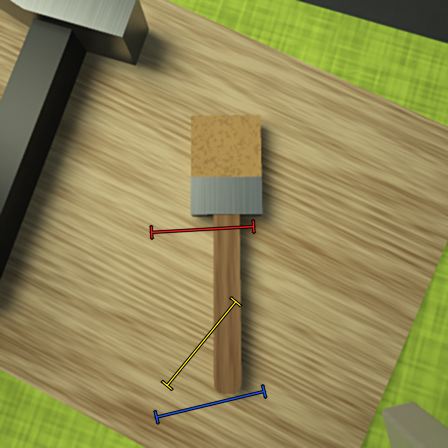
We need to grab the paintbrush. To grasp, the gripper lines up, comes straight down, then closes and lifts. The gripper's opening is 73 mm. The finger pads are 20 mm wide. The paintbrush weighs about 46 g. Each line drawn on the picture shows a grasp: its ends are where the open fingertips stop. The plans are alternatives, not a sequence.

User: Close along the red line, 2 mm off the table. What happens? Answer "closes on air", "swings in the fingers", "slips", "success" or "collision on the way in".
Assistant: collision on the way in

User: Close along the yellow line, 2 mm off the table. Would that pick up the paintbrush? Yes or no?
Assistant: No
